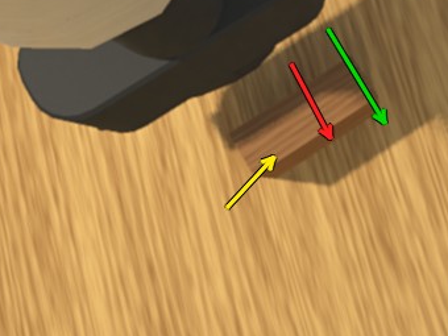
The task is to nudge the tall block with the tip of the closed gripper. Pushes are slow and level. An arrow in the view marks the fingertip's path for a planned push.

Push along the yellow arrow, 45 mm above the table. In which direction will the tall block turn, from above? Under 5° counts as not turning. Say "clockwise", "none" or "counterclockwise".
none
